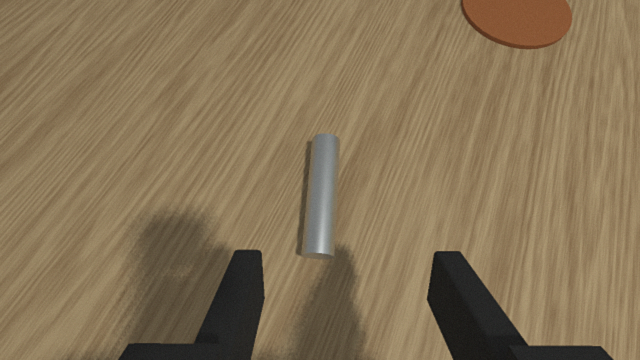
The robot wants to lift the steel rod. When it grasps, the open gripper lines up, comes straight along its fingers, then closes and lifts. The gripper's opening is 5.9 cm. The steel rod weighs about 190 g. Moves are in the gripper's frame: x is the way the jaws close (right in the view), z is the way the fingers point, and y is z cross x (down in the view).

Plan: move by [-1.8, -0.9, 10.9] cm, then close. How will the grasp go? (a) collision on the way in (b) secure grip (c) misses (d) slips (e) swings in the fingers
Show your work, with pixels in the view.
Open fingertips: [262, 160] and [351, 160]
Their height above the table: 1.4 cm
Way in: clear.
The fingers overlap it by 1.9 cm from their tips.
Width at the pads: 1.9 cm
Once gripped, the pads press on it about 5° from head-on.
Weight: about 190 g
Center of mass: [322, 194]
The pads can hold that.
Answer: b
